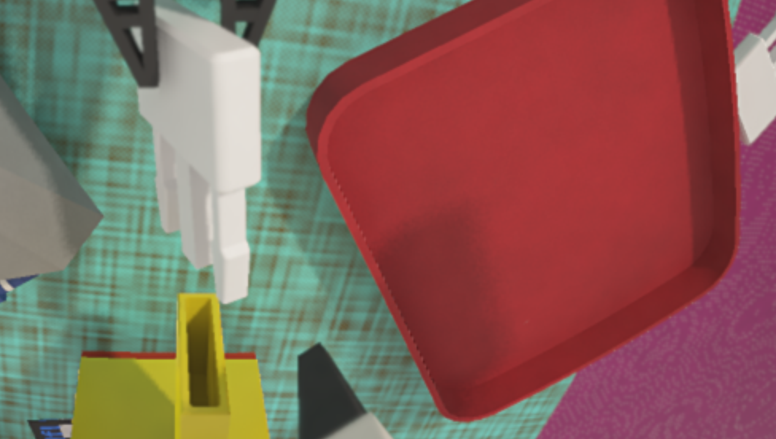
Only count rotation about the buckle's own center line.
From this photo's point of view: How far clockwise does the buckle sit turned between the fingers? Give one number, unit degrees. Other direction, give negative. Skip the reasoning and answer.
-24
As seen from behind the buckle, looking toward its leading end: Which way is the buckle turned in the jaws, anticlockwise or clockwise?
Anticlockwise
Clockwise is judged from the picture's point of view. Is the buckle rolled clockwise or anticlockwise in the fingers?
Anticlockwise
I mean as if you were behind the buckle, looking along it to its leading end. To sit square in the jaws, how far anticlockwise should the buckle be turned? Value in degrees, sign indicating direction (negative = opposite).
-24
